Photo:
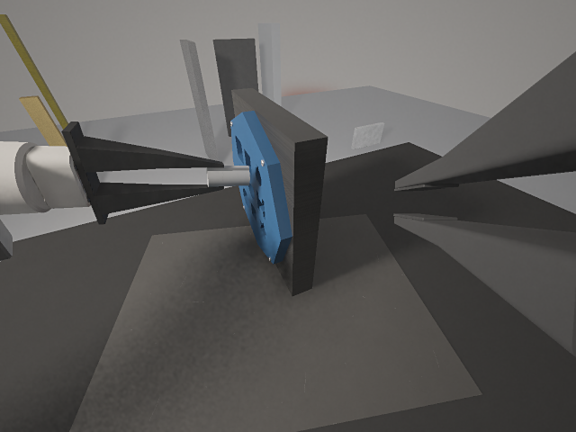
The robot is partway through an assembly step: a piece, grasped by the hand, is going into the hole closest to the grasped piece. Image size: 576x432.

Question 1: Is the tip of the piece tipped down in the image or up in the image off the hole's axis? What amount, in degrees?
down, 11°

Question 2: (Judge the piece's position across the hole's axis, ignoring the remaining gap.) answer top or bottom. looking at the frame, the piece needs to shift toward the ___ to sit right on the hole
bottom

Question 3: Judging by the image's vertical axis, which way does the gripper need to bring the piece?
Down

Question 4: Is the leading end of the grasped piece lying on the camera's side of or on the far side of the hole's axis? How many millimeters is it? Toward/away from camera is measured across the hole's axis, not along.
Can't tell exactly from this view: probably between 3.0 mm to the camera's side and 17.0 mm to the far side. A closer look or another angle would help.
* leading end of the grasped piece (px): (248, 177)
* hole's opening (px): (258, 176)
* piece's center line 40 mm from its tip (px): (212, 177)
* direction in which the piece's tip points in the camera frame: [0.93, -0.07, 0.36]
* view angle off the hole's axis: 76°
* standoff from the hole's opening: 11.4 mm
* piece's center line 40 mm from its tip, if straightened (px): (213, 184)
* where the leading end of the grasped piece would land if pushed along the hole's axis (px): (257, 175)
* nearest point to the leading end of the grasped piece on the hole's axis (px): (248, 178)
